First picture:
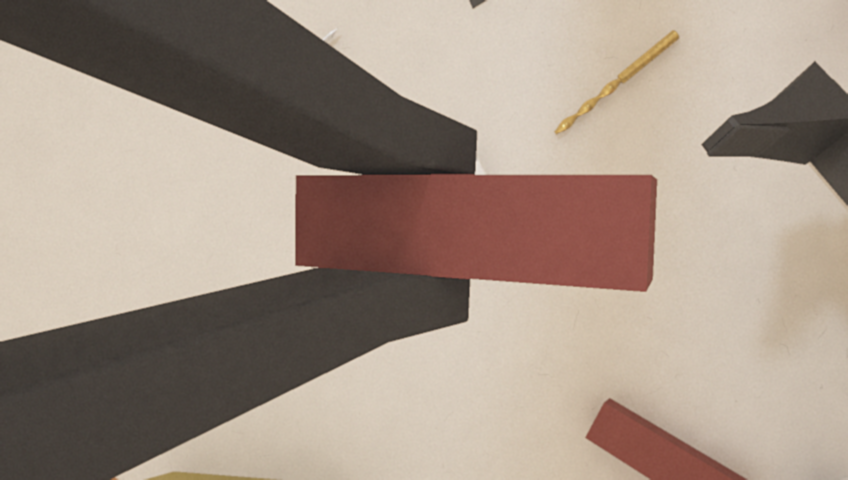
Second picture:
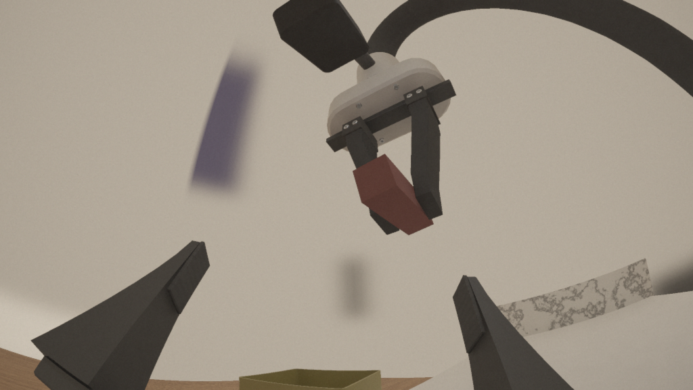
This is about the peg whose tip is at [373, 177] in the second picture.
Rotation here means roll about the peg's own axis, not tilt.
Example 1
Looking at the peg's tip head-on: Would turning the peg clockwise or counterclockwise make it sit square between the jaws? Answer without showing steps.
Clockwise
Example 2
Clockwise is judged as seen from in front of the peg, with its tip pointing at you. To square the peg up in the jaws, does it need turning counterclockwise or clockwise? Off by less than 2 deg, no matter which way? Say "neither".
Clockwise
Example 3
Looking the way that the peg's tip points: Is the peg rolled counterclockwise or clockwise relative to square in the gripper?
Clockwise
